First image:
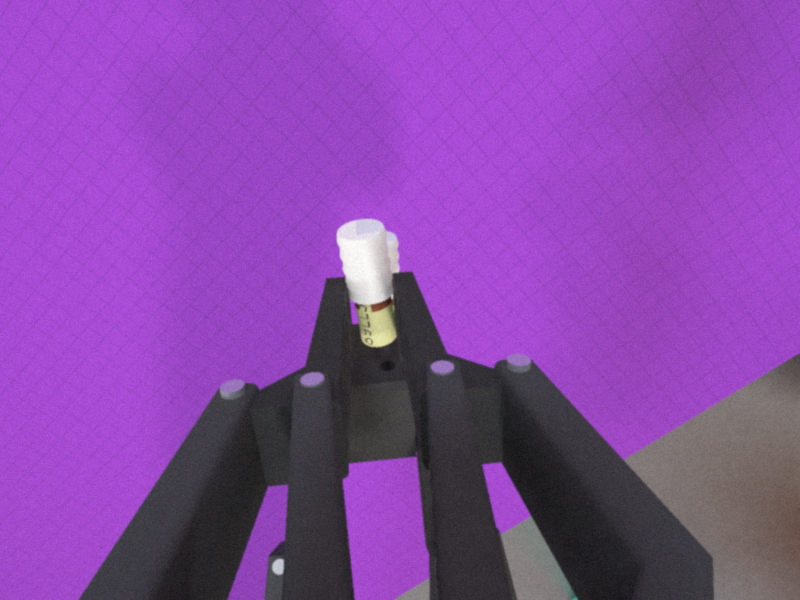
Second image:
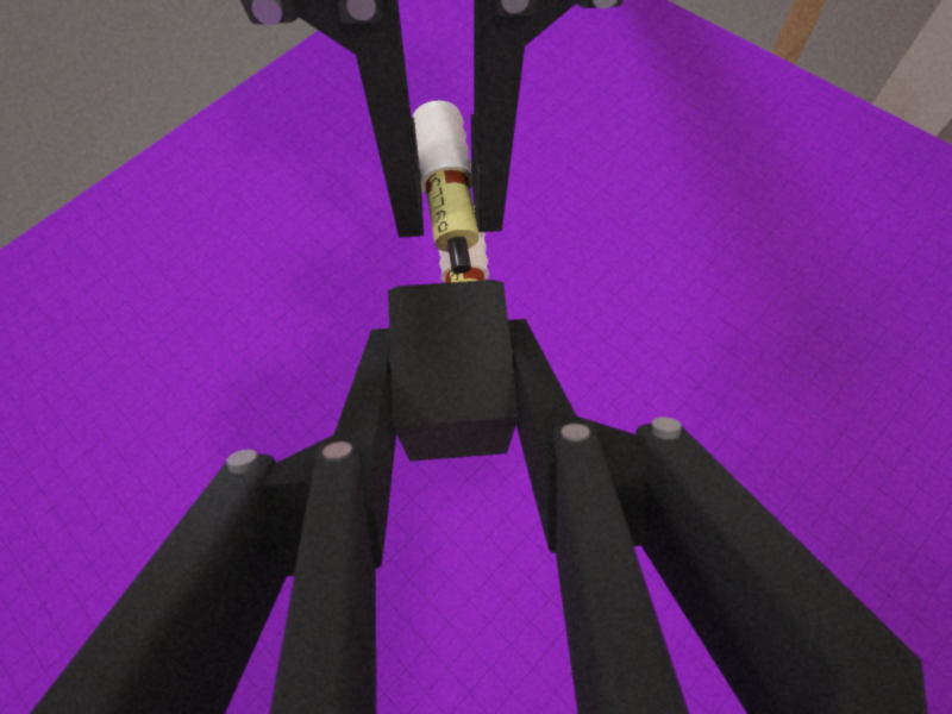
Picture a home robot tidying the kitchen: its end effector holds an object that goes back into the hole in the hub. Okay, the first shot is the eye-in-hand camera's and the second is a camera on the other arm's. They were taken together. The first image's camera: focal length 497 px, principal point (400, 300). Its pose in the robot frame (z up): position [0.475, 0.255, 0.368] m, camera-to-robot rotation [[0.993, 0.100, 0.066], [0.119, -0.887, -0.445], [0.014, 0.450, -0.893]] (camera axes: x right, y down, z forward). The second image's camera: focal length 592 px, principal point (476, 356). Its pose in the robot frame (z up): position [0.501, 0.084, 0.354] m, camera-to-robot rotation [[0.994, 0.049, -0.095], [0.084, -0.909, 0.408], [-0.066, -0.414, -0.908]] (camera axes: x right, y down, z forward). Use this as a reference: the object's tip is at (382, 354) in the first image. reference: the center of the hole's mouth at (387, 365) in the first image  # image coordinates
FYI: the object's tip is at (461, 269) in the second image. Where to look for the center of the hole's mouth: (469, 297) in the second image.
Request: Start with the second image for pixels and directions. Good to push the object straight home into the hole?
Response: Not yet. Tilt the object's rear end 4° right and 3° away from the camera, pivoting on its tip. Move the object 1.5 mm right and 2.1 mm away from the camera. Then push it straight in.
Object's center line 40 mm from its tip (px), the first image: (363, 249)
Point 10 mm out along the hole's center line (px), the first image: (386, 342)
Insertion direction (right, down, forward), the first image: [0.04, 0.85, 0.52]
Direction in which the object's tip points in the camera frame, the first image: [0.11, 0.82, 0.56]
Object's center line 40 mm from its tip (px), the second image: (439, 137)
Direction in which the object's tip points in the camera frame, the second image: [0.16, 0.94, -0.30]
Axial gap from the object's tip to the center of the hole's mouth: 6.8 mm
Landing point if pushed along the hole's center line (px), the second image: (463, 293)
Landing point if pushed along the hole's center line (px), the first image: (383, 369)

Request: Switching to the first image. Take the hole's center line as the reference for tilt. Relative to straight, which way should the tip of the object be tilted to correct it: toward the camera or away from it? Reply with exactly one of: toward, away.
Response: toward
